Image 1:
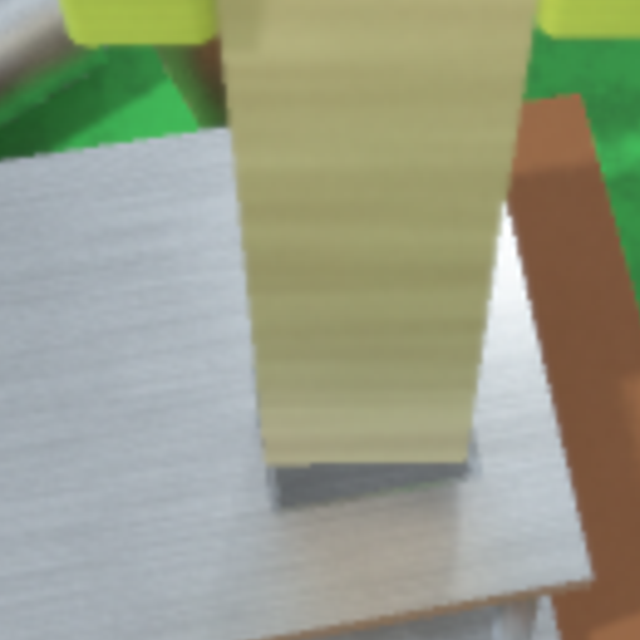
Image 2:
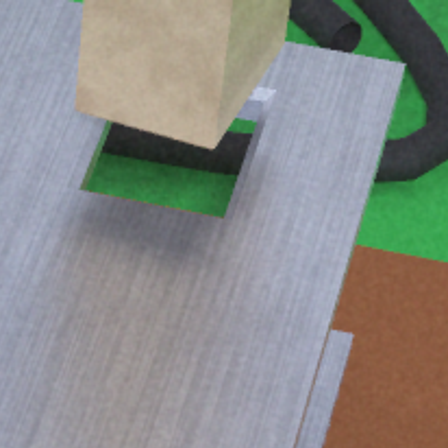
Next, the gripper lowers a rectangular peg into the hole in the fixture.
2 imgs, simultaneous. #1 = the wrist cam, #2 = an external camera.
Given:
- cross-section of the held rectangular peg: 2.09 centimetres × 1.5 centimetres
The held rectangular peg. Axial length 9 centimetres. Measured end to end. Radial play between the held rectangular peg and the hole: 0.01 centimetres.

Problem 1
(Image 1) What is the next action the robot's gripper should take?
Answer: Twist the rectangular peg 8.7 degrees counterclockwise, as seen from its rear end. Then push it straight in.
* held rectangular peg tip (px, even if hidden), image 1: (365, 397)
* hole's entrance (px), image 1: (365, 421)
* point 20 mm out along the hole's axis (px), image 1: (361, 347)
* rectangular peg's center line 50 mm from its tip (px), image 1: (370, 159)
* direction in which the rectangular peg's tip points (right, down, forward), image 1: [-0.04, 0.57, 0.82]
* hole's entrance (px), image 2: (173, 137)
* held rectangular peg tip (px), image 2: (180, 81)
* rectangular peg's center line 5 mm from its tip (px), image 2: (185, 38)
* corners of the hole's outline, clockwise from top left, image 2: (126, 67), (265, 93), (224, 212), (78, 183)
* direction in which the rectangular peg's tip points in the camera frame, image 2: [-0.02, 0.67, 0.74]
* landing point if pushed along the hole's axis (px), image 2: (173, 137)
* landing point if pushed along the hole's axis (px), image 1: (366, 421)
